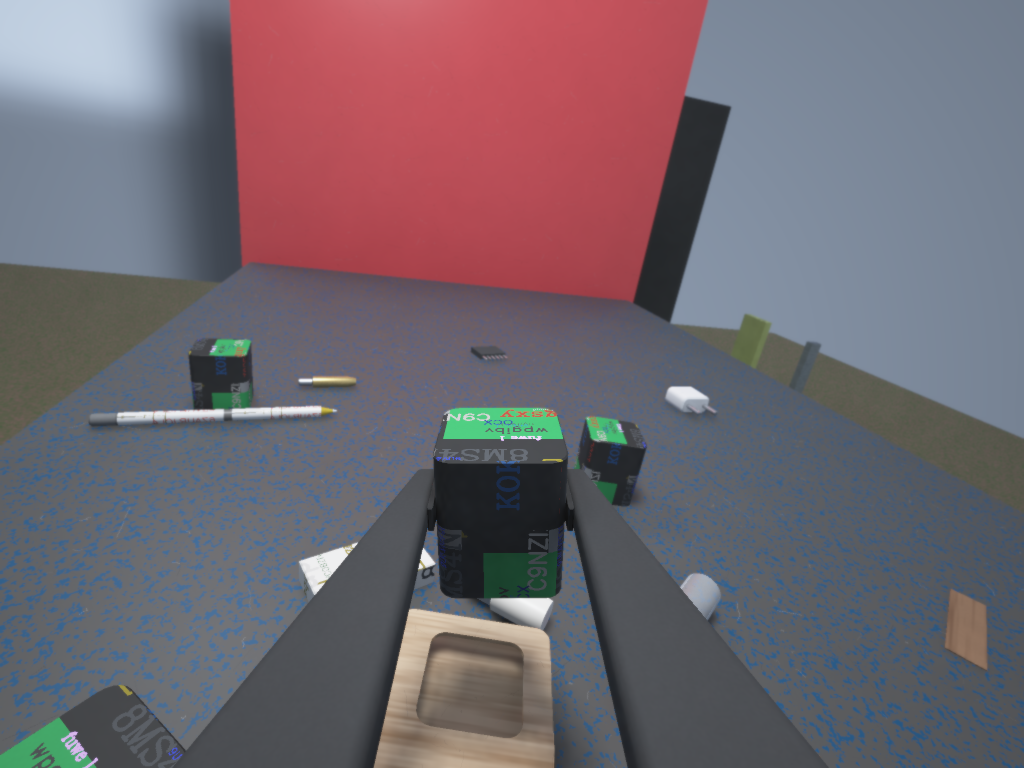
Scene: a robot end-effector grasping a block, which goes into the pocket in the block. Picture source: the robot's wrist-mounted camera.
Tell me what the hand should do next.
Swing the block's rear end 9 deg right, pivoting on its bottom. Turn it 3 deg clockwise, as seen from its rear end. Shift the block 1.4 mm left. Then slide it straight in.
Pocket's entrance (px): [473, 680]
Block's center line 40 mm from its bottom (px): [500, 442]
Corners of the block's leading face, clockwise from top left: [450, 523], [550, 523], [562, 598], [439, 598]
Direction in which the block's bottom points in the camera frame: [0.00, 0.94, 0.33]
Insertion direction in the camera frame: [-0.15, 0.92, 0.37]
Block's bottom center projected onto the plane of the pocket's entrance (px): [477, 682]
